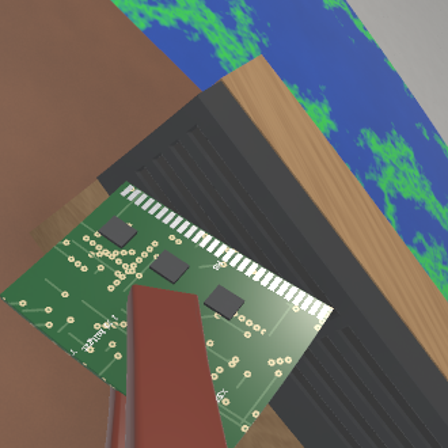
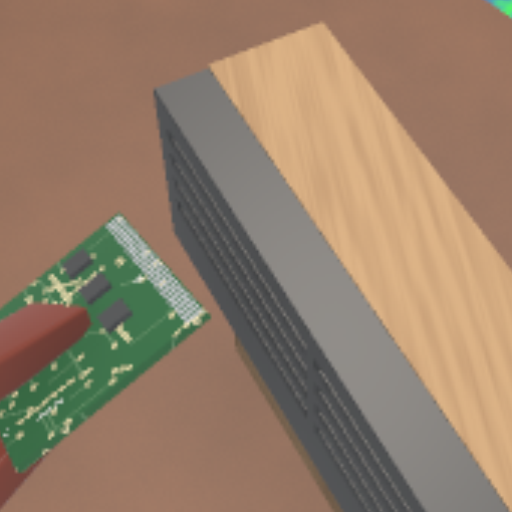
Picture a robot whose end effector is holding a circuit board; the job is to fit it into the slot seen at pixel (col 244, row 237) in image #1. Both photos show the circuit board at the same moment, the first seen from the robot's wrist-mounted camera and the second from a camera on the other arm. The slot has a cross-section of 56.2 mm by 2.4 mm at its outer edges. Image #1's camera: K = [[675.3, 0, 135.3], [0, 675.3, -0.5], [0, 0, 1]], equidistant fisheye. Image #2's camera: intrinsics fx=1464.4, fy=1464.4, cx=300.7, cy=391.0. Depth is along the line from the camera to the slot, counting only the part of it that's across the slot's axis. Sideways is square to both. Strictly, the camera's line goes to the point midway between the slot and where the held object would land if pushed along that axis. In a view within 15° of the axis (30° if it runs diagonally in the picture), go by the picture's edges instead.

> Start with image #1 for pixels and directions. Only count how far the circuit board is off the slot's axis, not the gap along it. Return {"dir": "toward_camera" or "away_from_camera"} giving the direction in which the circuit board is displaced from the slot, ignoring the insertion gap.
{"dir": "toward_camera"}

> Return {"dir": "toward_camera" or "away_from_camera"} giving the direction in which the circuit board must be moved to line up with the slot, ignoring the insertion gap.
{"dir": "away_from_camera"}

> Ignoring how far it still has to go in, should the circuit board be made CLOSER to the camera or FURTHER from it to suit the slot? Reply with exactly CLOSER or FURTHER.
FURTHER

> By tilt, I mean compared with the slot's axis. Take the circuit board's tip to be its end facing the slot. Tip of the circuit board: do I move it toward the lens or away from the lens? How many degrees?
Away from the lens, 19°

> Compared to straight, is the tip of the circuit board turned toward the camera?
Yes

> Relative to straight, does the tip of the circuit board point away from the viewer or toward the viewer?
toward

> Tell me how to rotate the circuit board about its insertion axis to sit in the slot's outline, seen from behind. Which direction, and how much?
Clockwise, 29 degrees

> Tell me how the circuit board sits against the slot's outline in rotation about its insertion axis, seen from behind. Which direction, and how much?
Counterclockwise, 29 degrees

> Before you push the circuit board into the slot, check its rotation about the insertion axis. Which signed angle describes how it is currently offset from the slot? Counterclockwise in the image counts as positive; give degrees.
+29°
